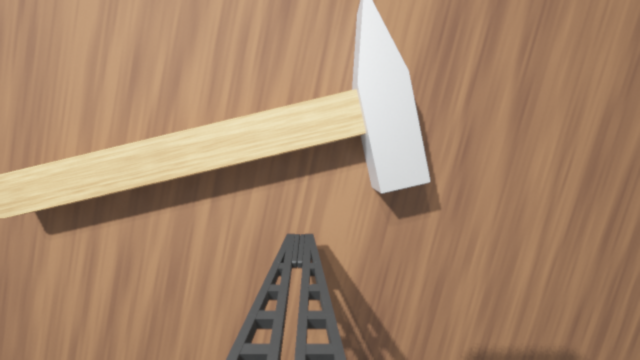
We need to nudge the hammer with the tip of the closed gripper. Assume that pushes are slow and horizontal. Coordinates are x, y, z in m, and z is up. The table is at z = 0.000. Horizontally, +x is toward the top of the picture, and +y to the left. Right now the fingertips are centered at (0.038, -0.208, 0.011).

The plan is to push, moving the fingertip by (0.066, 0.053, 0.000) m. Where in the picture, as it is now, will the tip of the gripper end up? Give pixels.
(180, 90)

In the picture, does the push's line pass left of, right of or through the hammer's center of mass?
Left of it

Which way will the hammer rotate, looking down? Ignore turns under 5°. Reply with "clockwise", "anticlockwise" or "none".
clockwise
